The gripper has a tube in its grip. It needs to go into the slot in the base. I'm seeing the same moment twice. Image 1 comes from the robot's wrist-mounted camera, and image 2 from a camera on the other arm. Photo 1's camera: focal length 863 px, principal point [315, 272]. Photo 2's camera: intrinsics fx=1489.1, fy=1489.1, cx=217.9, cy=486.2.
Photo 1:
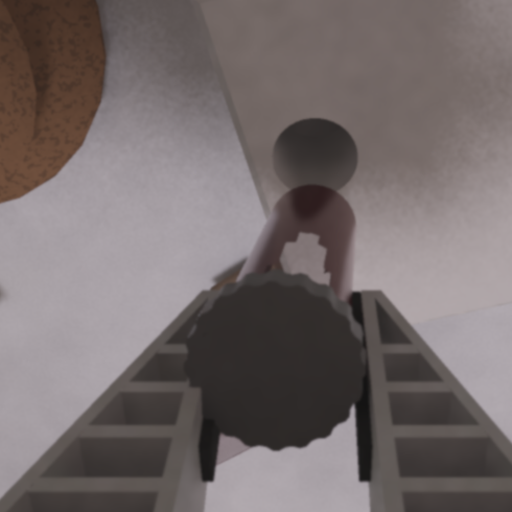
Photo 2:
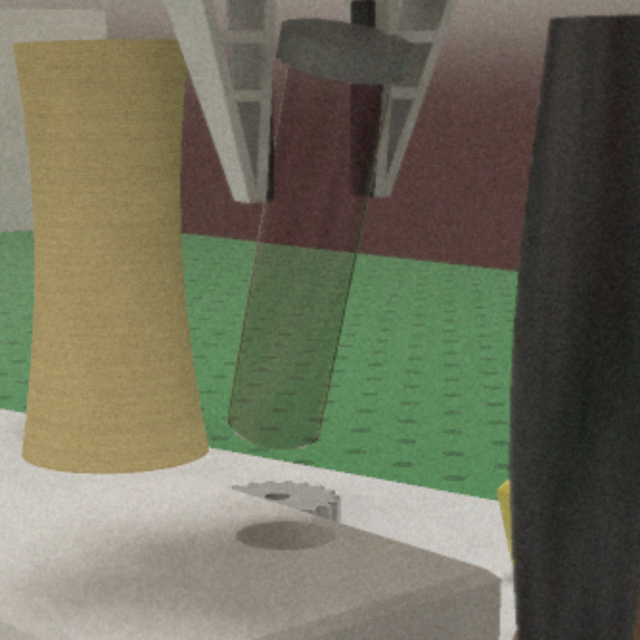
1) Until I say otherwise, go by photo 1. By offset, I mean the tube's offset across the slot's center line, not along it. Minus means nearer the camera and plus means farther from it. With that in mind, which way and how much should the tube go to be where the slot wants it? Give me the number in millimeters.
-6.4 mm

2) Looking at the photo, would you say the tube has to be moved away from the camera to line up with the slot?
No

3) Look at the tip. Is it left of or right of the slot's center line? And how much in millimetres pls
Left, 0.4 mm

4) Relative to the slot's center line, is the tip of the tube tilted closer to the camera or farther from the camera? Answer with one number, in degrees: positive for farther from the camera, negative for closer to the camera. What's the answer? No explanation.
+16

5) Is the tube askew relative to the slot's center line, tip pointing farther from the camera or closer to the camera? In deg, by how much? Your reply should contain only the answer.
Farther, 16°

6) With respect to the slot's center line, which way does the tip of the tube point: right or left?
Right

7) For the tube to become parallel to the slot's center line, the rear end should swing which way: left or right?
Right
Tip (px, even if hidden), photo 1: [312, 226]
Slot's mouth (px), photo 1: [315, 158]
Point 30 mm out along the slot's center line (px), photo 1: [314, 224]
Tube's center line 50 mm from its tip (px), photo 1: [291, 303]
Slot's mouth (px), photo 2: [285, 535]
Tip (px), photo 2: [272, 429]
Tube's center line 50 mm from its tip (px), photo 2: [319, 180]
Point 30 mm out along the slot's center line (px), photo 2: [284, 382]
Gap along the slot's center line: 19.5 mm
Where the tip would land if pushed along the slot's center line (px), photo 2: [273, 526]
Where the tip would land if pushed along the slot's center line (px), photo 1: [313, 184]
